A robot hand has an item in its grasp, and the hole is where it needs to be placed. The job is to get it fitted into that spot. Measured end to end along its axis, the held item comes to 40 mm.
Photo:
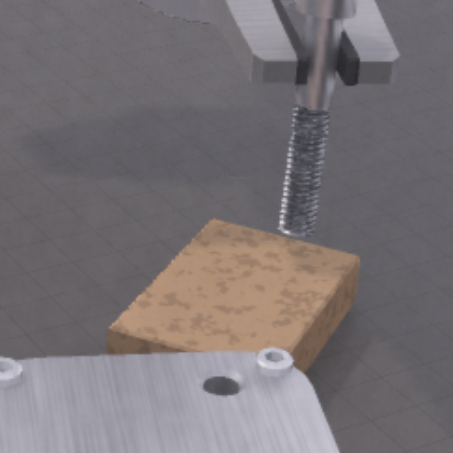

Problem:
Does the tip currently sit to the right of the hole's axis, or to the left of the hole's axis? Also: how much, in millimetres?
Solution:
9.9 mm right

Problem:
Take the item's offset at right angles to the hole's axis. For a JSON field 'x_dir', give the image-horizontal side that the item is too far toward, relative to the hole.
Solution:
right

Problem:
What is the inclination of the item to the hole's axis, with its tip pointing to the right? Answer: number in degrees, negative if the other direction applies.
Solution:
-1

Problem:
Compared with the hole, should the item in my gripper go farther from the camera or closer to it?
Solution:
It should go closer to the camera.

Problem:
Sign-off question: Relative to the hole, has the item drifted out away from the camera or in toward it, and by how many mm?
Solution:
Out away from the camera, 3.5 mm

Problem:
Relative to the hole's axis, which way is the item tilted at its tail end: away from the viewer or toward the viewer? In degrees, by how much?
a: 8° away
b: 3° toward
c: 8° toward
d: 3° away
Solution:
a

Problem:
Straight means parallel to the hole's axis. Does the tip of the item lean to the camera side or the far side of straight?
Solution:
It leans to the camera side, by 8°.

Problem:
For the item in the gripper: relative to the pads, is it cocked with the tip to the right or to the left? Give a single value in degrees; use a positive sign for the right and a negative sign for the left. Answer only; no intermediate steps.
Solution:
-3

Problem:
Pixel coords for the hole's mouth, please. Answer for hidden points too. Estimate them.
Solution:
(221, 382)

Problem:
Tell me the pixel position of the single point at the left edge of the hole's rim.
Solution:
(203, 380)

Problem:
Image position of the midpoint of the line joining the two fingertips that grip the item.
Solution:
(327, 72)

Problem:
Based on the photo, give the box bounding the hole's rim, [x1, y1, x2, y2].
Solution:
[203, 371, 240, 392]

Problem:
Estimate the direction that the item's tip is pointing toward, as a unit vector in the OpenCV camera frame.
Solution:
[-0.10, 0.92, 0.37]

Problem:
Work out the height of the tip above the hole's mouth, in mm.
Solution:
28.4

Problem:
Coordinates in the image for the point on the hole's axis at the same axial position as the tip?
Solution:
(234, 235)

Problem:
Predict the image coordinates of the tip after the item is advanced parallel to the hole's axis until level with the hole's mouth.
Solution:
(280, 376)
